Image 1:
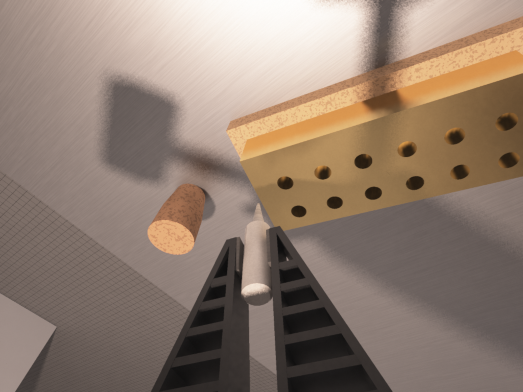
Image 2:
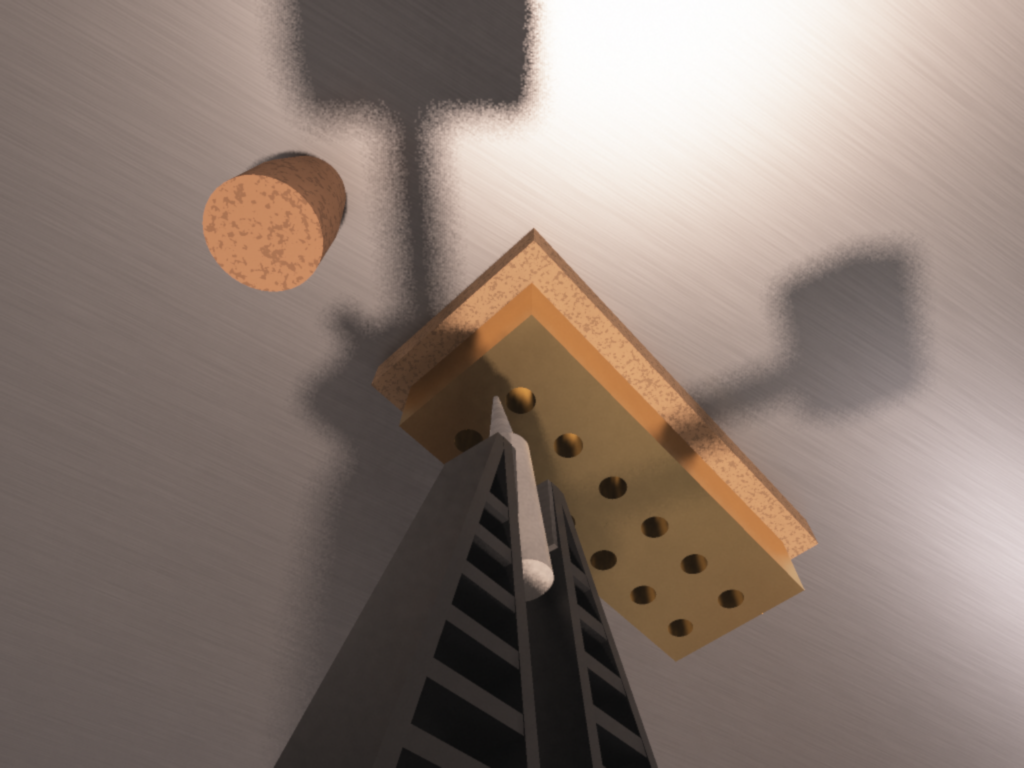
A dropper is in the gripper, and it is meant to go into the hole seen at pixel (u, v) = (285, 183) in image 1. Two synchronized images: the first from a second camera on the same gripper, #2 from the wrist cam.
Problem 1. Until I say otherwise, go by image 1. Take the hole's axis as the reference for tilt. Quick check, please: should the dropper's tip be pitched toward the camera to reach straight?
Yes
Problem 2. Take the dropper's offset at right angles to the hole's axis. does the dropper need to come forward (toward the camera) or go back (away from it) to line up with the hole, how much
forward, 4 mm
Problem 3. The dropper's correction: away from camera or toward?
Toward the camera.
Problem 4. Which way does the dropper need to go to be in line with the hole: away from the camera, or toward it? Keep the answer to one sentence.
It needs to go toward the camera.
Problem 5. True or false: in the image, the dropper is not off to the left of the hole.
False
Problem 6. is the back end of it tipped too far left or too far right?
right
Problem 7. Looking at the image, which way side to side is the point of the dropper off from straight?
Left
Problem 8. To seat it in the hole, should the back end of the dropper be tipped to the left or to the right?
left
